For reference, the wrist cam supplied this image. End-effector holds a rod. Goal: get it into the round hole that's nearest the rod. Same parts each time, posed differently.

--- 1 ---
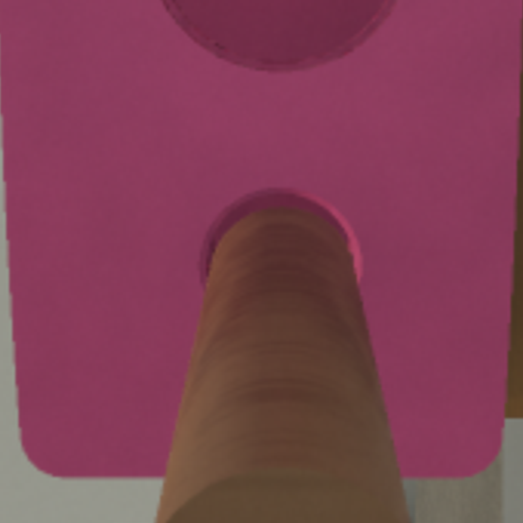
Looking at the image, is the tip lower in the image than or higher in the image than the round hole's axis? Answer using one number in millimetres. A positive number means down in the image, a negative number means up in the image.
-1
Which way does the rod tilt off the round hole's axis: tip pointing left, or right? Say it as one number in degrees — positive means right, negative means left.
0
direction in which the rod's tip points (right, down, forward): [0.00, -0.34, 0.94]

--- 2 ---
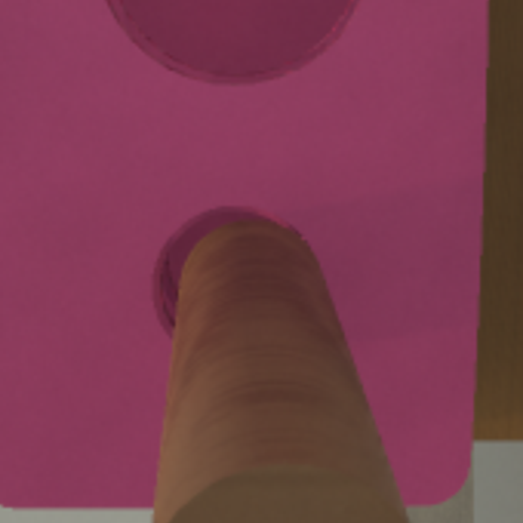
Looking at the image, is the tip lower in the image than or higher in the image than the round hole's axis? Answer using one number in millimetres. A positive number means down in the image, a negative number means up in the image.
0
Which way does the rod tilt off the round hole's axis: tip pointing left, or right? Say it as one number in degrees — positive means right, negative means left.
-2
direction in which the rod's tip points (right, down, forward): [-0.05, -0.31, 0.95]

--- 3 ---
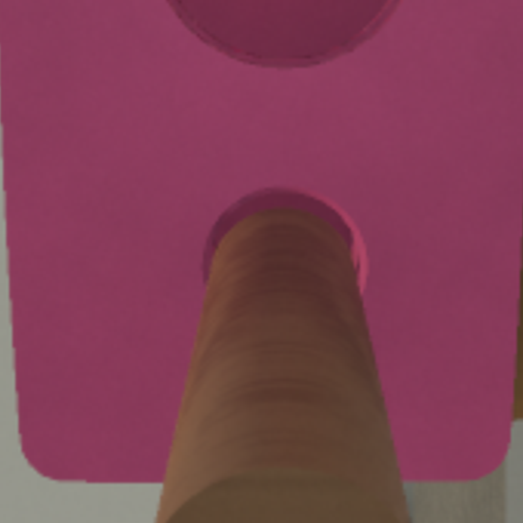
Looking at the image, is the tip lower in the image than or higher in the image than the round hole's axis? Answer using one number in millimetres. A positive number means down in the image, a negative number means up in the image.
0
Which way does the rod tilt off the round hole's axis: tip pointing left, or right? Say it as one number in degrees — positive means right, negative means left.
0
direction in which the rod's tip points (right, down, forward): [0.00, -0.33, 0.94]

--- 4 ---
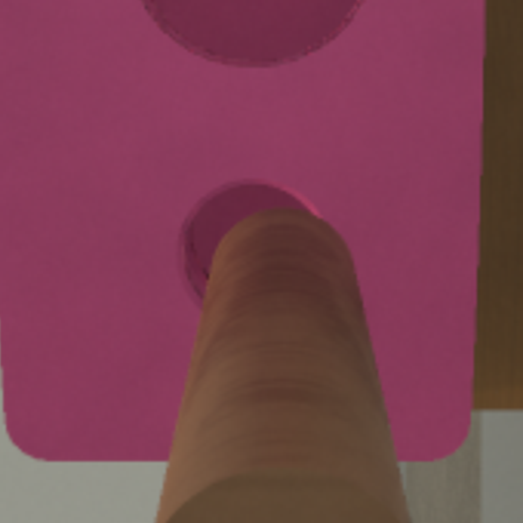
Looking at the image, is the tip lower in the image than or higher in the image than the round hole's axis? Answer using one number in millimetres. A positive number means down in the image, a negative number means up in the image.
0
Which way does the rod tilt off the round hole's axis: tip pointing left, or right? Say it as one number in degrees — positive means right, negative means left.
0
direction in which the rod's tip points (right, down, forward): [0.00, -0.33, 0.94]

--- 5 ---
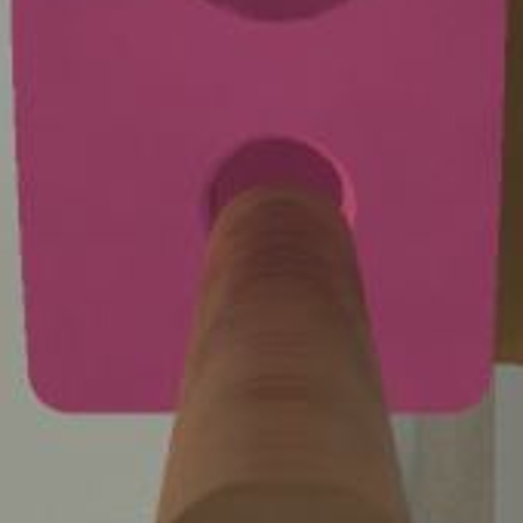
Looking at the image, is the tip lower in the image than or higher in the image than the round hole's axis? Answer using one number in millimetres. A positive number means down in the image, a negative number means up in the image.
3
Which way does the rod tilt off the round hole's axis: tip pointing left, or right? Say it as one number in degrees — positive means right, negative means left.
0
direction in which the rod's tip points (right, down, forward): [0.00, -0.38, 0.93]

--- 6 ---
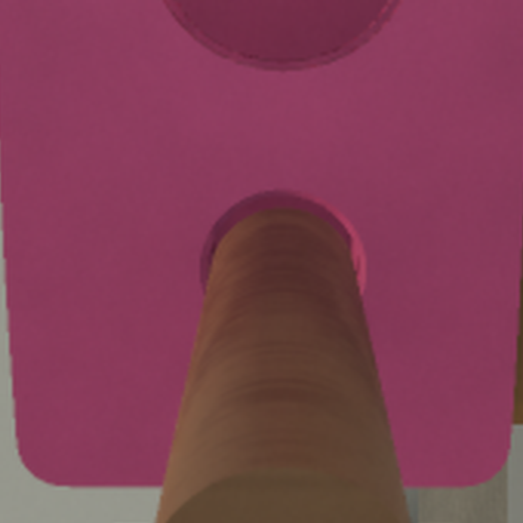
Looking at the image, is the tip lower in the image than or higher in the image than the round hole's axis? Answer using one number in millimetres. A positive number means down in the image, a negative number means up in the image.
0
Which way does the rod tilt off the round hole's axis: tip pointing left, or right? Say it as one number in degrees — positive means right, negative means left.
0
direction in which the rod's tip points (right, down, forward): [0.00, -0.33, 0.94]

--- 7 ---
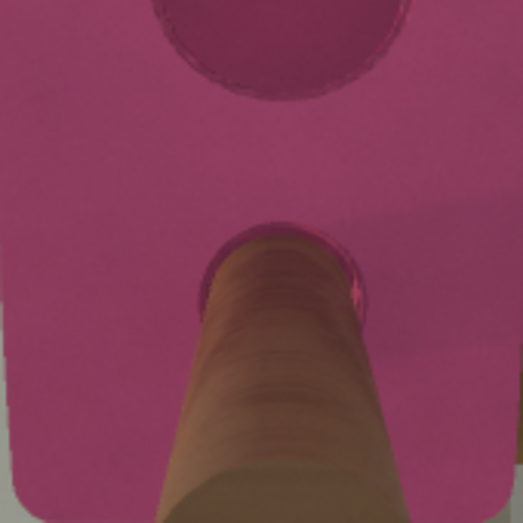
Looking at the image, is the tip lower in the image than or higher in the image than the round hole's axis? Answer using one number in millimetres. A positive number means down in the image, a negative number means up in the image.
0
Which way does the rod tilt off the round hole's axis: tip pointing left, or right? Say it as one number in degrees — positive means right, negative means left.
0
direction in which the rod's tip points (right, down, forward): [0.00, -0.29, 0.96]

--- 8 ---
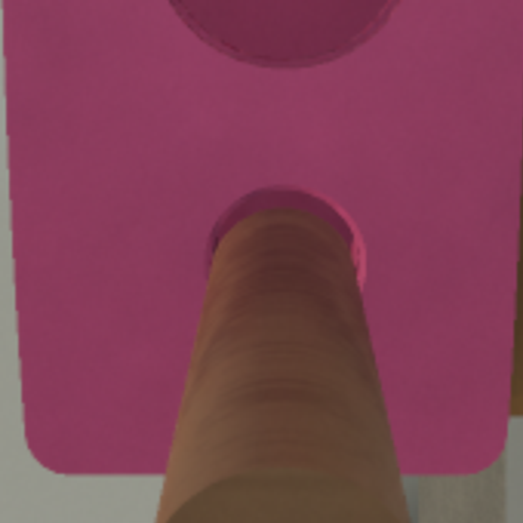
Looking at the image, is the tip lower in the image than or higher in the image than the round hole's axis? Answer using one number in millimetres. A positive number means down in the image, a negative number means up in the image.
0
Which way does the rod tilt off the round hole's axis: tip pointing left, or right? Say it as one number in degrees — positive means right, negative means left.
0
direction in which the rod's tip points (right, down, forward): [0.00, -0.33, 0.94]
